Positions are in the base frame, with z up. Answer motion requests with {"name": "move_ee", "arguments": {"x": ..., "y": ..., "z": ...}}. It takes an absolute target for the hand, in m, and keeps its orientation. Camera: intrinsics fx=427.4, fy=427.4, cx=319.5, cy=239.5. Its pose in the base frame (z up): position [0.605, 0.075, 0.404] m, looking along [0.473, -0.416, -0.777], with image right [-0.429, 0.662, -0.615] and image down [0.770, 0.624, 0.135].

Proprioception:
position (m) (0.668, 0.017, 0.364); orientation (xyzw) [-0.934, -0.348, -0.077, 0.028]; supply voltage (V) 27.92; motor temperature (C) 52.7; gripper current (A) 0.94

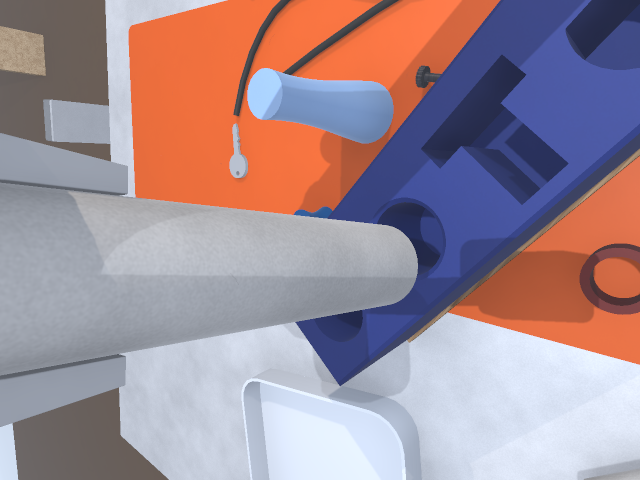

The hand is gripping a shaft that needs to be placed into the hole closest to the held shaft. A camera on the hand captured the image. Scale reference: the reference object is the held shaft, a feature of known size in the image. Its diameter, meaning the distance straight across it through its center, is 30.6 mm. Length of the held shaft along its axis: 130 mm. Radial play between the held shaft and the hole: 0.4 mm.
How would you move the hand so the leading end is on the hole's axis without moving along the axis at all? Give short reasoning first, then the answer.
Now at (0.668, 0.017, 0.364)
Move by (-0.005, -0.004, 0.000)
x: 0.668 - 0.005 = 0.663
y: 0.017 - 0.004 = 0.013
z: 0.364 + 0.000 = 0.364
Final answer: {"name": "move_ee", "arguments": {"x": 0.663, "y": 0.013, "z": 0.364}}

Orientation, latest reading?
[-0.934, -0.348, -0.077, 0.028]

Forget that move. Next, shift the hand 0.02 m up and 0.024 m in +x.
{"name": "move_ee", "arguments": {"x": 0.692, "y": 0.017, "z": 0.384}}
